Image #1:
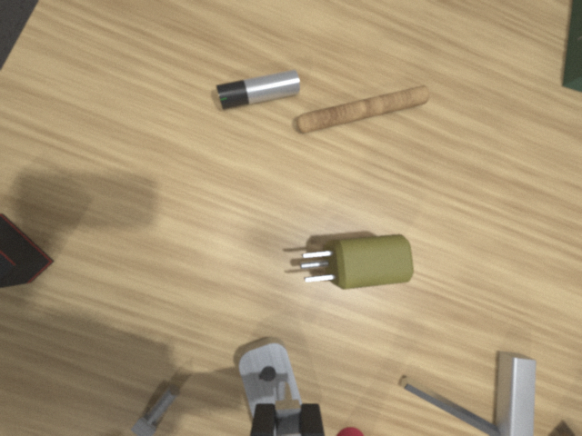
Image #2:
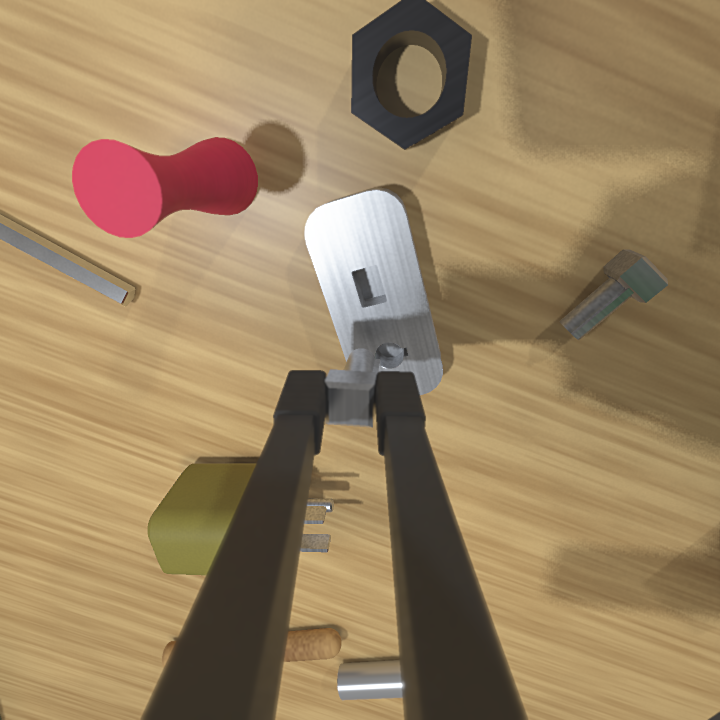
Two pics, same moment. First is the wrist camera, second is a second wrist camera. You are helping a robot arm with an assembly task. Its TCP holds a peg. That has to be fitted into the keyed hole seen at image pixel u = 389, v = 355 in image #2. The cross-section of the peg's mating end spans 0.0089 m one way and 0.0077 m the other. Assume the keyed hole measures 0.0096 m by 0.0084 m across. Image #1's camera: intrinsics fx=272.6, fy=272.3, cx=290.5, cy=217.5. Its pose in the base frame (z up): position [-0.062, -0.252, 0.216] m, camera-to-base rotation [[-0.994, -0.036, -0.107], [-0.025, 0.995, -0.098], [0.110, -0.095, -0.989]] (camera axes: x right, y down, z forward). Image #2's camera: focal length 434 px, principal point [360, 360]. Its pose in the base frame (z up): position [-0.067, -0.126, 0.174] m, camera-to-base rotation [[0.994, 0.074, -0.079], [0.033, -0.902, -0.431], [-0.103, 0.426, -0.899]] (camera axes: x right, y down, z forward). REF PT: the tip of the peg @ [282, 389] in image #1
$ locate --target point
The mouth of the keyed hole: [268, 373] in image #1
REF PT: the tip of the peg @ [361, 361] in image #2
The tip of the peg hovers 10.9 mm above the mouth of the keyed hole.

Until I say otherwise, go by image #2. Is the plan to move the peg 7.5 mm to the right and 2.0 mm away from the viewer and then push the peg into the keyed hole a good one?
Not yet. Swing the peg's tail end 2.5 deg away from the viewer, pivoting on its tip. Turn it 17.3 deg anticlockwise, as seen from its tail end. Then make that move, and guide it straight in.
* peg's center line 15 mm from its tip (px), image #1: [285, 407]
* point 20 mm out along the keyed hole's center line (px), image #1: [269, 393]
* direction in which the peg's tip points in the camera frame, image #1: [-0.12, 0.05, 0.99]
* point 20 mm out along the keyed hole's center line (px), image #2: [386, 388]
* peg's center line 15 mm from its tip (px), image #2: [354, 385]
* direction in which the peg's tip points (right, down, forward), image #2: [0.12, -0.38, 0.92]
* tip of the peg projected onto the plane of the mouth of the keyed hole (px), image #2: [365, 345]
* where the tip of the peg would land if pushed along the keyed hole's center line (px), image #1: [281, 378]

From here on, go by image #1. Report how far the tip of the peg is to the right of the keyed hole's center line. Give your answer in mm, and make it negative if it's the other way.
6.8

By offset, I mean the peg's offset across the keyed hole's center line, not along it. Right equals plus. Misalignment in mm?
6.8 mm
